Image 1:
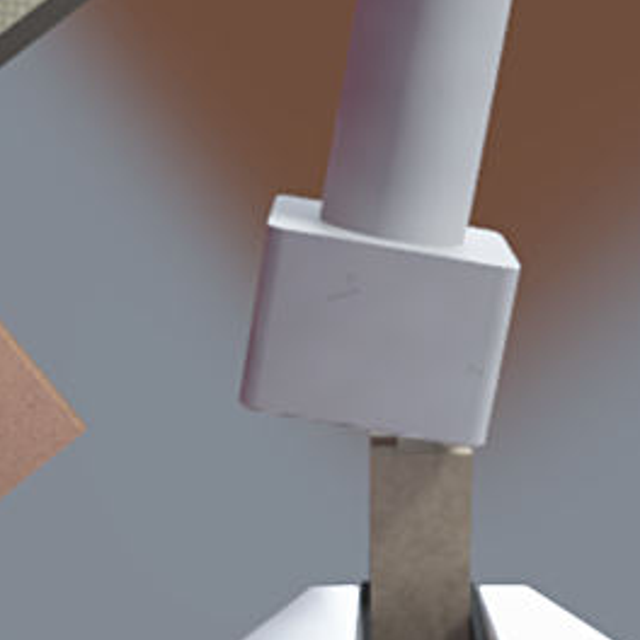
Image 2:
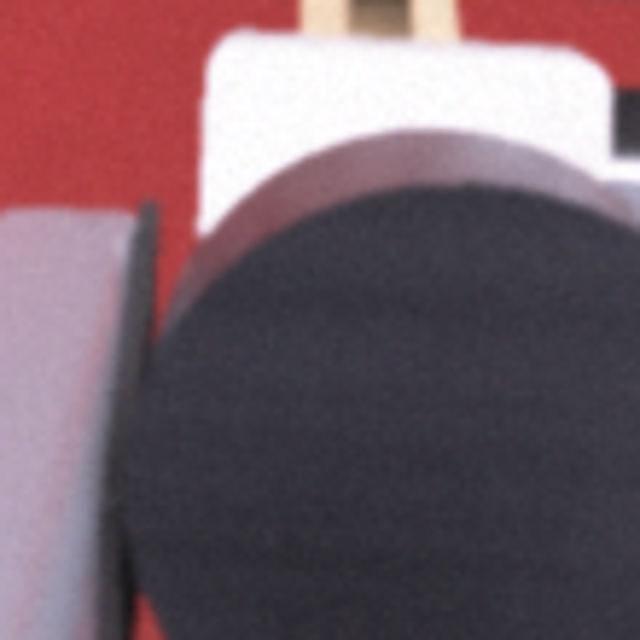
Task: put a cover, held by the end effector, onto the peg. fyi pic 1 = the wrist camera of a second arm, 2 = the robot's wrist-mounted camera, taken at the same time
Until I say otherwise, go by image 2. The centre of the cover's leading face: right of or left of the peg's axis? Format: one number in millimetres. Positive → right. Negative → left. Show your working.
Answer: Leading end at (394, 227), peg at (377, 115)
Gap along the axis ≈ 3.3 mm
Pushed straight on, it lands at (393, 209)
Its miss has a component of 16.3 px right
Scale that way ≈ 22.02 px/mm
Offset = 16.3 / 22.02 = 0.7 mm
=> 0.7

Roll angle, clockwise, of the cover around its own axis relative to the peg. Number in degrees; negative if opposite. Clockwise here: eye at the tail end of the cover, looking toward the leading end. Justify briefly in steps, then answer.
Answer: Across its leading end, its midline runs from (207, 218) to (581, 237)
Matched to the peg, that would run from (207, 218) to (581, 237)
So it's rolled about 0°
=> 0

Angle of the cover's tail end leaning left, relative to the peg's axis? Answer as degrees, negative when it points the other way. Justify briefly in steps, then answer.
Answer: Leading end at (394, 227)
50 mm back along its center line: (429, 365)
If it were straight, that would be at (418, 630)
The difference has a component of 9.1 px right
At about 30.75 px/mm, that's 9.1 / 30.75 = 0.3 mm
Its tail end leans asin(0.3 / 50) = 0° that way
=> 0

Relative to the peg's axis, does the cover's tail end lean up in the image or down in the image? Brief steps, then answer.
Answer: Leading end at (394, 227)
50 mm back along its center line: (429, 365)
If it were straight, that would be at (418, 630)
The difference has a component of 257.6 px up in the image
At about 29.7 px/mm, that's 257.6 / 29.7 = 8.7 mm
Its tail end leans asin(8.7 / 50) = 10° that way, so its leading end points down in the image
=> up

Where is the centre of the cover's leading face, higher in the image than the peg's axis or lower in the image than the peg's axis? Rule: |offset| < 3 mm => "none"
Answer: lower

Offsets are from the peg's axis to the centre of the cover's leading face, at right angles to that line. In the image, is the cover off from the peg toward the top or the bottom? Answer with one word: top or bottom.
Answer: bottom
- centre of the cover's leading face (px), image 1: (360, 400)
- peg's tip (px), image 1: (419, 441)
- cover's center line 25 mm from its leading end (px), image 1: (424, 48)
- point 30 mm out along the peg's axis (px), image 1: (424, 16)
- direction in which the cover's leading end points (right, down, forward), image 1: [-0.17, 0.96, 0.22]
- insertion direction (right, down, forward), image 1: [0.00, 0.97, 0.23]
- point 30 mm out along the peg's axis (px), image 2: (386, 300)
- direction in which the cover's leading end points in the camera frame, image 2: [0.03, 0.05, 1.00]
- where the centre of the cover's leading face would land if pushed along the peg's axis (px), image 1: (360, 444)
